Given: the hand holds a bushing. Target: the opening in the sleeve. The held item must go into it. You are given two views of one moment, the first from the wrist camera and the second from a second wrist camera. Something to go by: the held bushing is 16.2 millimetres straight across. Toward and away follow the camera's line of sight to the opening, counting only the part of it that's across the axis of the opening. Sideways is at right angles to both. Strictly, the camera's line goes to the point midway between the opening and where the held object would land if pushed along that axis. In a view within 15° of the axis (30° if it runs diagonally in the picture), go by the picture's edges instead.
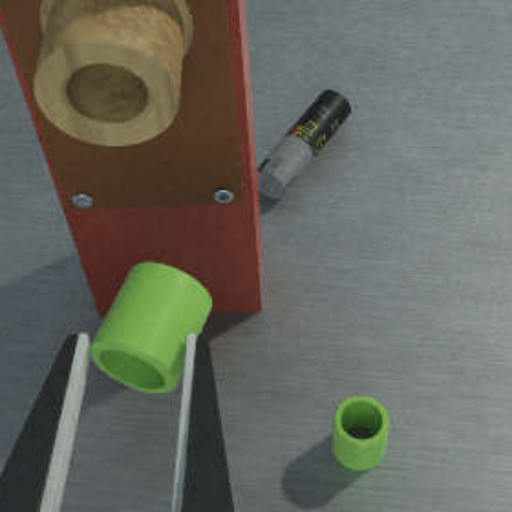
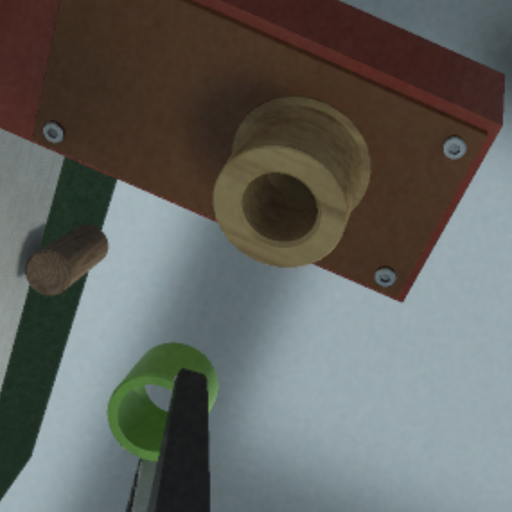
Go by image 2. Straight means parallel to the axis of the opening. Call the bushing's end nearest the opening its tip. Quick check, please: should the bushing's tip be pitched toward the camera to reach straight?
Yes
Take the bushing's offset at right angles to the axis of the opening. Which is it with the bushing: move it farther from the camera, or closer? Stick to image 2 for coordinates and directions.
Move it closer to the camera, 15.9 mm.
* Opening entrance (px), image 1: [106, 97]
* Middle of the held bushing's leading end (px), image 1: [170, 289]
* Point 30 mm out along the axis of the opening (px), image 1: [91, 207]
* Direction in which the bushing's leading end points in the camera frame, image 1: [0.33, -0.76, 0.56]
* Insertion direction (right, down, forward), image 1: [-0.01, -0.78, 0.62]
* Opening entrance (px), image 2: [278, 210]
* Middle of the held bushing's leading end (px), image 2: [175, 383]
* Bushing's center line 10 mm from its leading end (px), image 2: [162, 402]
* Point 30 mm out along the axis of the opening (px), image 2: [243, 282]
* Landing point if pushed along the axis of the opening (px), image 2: [240, 256]
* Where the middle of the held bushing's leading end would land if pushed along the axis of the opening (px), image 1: [182, 109]
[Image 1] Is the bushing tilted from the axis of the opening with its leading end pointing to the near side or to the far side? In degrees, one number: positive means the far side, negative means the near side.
-5.9
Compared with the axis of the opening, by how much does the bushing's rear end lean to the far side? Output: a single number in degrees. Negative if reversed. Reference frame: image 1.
5.9
